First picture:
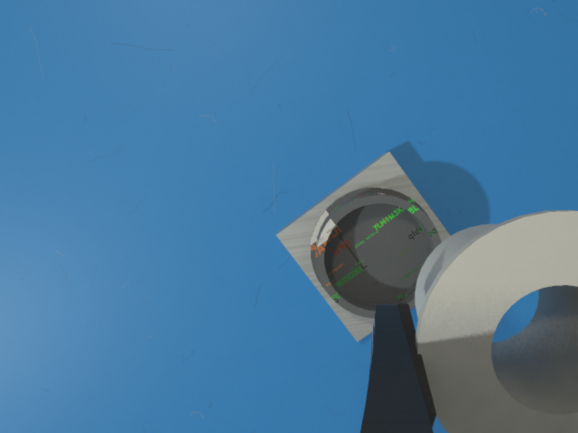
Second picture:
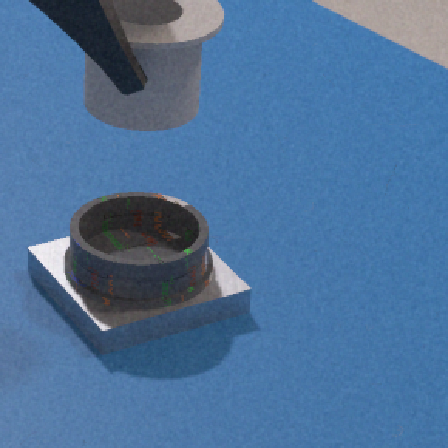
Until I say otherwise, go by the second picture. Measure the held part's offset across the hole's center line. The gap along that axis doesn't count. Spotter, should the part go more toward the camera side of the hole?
No

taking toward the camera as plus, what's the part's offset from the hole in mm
+17.7 mm
